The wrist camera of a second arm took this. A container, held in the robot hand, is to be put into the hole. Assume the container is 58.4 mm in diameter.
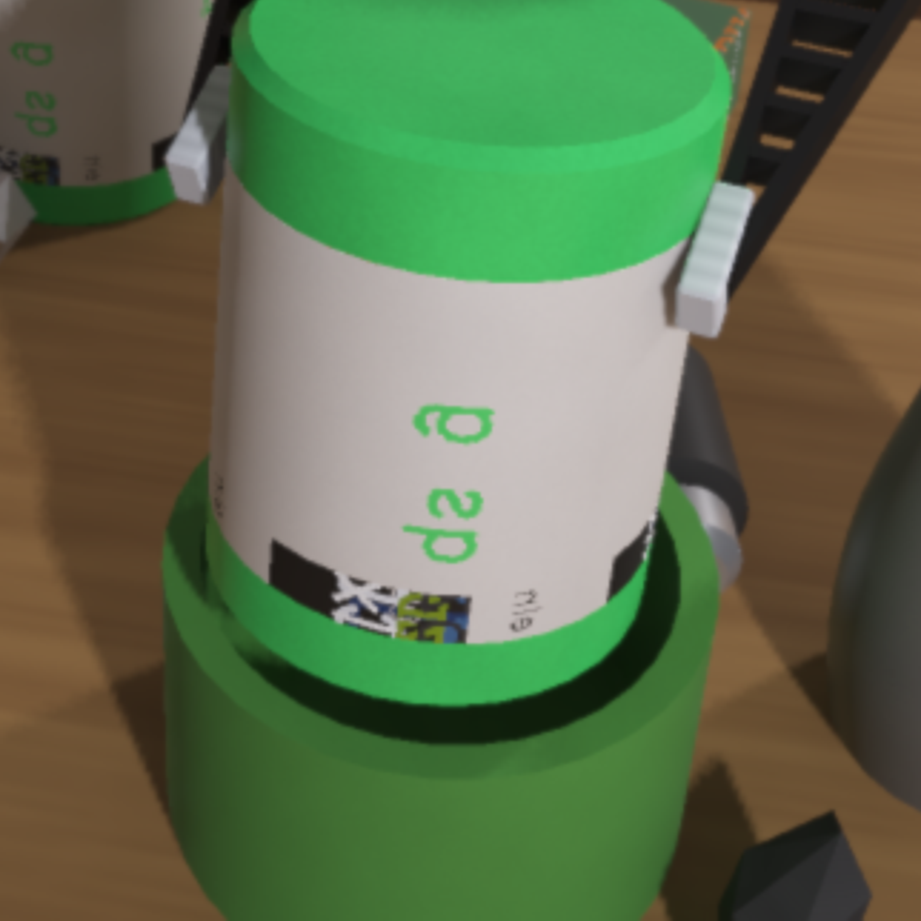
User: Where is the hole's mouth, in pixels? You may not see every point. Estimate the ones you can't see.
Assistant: (439, 552)

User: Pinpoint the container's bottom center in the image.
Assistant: (422, 556)

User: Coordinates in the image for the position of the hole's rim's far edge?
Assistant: (450, 397)

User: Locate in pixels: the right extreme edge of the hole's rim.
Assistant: (680, 573)

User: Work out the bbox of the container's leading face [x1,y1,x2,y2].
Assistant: [220, 433, 624, 705]

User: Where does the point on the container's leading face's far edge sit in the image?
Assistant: (431, 435)

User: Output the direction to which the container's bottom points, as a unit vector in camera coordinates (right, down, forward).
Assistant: [-0.07, 0.90, 0.43]

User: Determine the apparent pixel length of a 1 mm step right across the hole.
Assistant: 7.2

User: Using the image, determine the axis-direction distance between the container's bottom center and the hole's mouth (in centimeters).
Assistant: 0.60 cm

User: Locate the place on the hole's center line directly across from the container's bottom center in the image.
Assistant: (442, 519)

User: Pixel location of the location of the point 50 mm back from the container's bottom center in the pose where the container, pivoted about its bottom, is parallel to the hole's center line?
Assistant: (444, 252)

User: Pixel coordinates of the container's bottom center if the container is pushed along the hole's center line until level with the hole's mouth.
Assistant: (420, 588)

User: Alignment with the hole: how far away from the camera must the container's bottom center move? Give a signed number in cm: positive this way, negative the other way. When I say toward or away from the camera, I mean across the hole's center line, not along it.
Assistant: 0.72

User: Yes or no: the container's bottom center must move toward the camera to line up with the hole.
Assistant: no

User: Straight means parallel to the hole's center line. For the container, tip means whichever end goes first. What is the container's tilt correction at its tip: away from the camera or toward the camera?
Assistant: The tip needs 5° away from the camera.

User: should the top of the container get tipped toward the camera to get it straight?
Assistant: yes

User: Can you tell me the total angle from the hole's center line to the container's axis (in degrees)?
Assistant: 5°
